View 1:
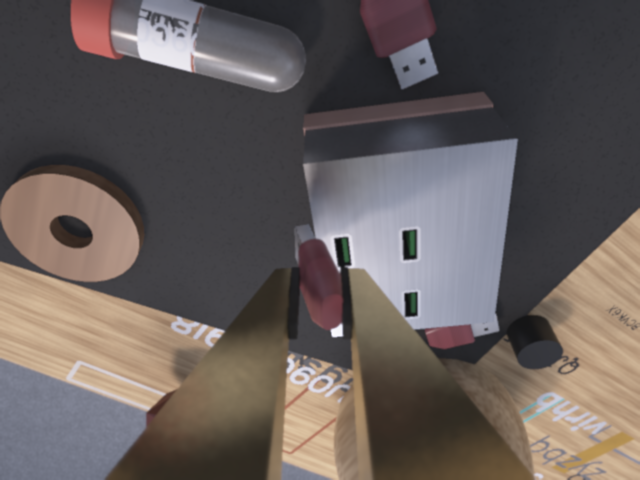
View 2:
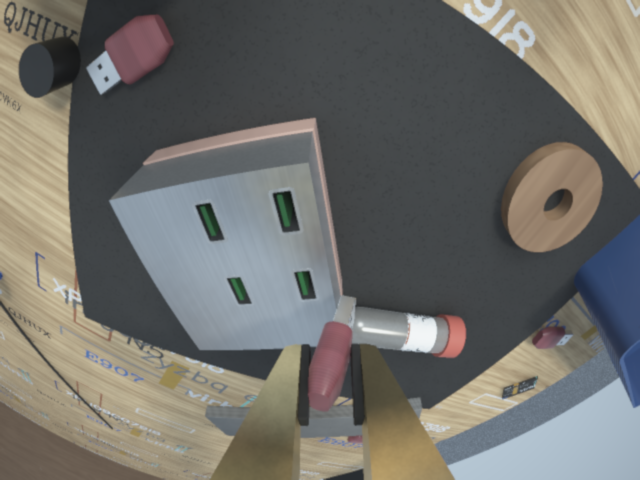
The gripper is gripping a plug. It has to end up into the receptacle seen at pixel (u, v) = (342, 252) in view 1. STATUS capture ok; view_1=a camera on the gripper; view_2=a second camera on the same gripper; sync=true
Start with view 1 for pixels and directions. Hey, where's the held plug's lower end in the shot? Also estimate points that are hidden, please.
[302, 241]
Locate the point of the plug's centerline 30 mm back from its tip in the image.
[329, 306]
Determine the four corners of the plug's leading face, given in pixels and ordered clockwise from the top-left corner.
[294, 226], [308, 223], [309, 255], [295, 258]
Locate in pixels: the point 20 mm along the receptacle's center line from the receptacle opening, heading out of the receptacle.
[345, 295]
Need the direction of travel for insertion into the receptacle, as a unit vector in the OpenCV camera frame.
[0.00, -0.60, 0.80]
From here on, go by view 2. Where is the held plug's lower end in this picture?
[347, 308]
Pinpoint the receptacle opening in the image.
[305, 285]
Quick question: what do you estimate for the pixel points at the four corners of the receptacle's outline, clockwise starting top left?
[293, 271], [309, 270], [316, 298], [301, 299]
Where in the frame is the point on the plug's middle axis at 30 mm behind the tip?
[321, 395]
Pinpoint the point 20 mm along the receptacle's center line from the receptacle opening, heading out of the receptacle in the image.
[301, 340]
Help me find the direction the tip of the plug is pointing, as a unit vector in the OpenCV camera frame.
[0.26, -0.61, 0.74]
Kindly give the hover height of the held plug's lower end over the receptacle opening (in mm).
3.4 mm
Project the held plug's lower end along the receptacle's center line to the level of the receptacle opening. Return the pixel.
[347, 300]
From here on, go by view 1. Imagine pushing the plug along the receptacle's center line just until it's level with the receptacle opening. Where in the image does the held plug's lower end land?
[302, 234]
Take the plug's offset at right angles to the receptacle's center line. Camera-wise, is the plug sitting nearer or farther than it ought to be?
nearer
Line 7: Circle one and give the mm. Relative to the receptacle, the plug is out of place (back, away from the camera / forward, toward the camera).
Forward, toward the camera, 7.1 mm
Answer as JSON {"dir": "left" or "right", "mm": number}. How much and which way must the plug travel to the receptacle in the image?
{"dir": "right", "mm": 12.7}
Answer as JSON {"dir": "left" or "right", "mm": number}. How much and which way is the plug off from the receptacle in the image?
{"dir": "left", "mm": 12.7}
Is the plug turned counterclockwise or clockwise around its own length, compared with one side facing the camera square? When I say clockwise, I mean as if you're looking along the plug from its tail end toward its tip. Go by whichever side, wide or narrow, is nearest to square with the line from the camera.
Clockwise
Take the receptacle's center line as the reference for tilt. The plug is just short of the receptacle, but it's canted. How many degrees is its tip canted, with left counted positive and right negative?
+15°
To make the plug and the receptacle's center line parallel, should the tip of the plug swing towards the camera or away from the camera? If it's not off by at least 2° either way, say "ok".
ok
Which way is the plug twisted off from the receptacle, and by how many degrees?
Clockwise, 7°
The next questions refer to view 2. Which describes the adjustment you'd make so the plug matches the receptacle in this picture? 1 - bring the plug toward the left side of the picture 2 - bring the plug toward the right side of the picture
1
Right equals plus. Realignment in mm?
-12.9 mm
